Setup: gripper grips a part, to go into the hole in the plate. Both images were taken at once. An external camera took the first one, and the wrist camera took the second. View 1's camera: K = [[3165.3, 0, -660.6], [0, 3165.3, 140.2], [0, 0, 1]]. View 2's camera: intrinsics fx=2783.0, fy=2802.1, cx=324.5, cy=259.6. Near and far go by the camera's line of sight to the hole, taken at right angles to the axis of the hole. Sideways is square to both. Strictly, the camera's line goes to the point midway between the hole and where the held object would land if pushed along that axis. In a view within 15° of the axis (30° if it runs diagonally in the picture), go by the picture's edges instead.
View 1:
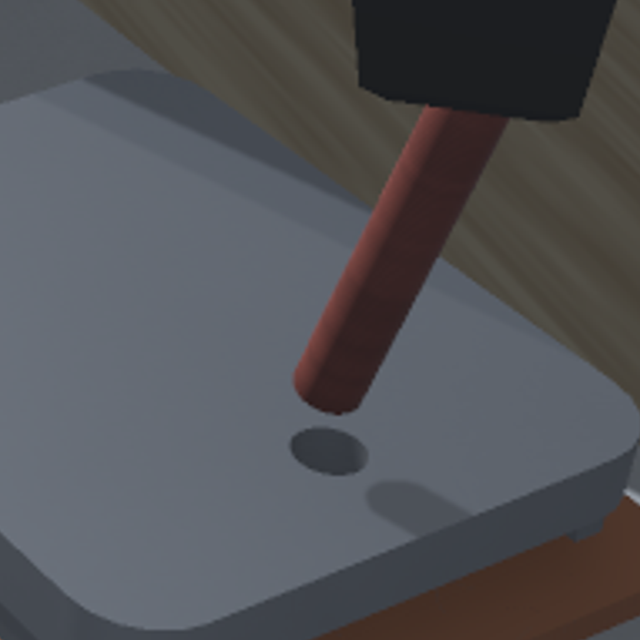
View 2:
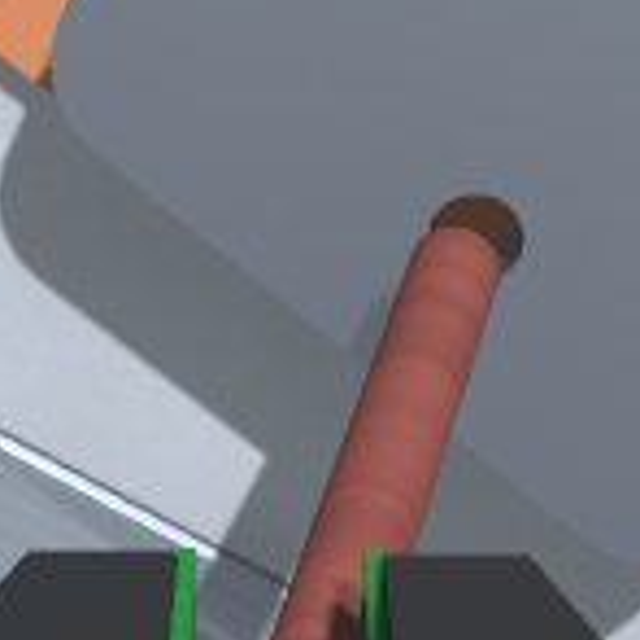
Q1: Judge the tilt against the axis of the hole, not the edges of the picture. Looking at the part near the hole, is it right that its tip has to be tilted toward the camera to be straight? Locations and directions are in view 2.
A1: No
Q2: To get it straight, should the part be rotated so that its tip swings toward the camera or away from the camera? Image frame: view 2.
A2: Away from the camera
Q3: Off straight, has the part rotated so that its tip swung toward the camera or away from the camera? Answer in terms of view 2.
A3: Toward the camera
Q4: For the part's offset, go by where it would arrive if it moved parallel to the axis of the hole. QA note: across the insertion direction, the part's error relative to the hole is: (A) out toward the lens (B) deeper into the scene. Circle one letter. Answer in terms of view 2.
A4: A
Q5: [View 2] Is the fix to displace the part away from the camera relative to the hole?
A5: Yes
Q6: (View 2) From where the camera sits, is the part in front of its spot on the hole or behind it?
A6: in front
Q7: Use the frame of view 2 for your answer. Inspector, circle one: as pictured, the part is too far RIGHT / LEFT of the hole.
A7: Left
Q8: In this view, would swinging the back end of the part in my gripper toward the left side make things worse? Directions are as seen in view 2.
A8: Yes
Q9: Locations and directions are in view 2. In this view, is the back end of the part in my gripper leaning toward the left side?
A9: Yes
